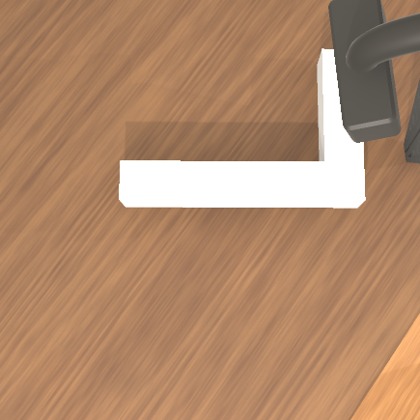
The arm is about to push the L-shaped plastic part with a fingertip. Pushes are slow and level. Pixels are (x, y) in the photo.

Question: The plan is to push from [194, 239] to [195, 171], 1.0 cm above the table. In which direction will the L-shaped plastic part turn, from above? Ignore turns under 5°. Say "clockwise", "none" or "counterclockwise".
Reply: clockwise
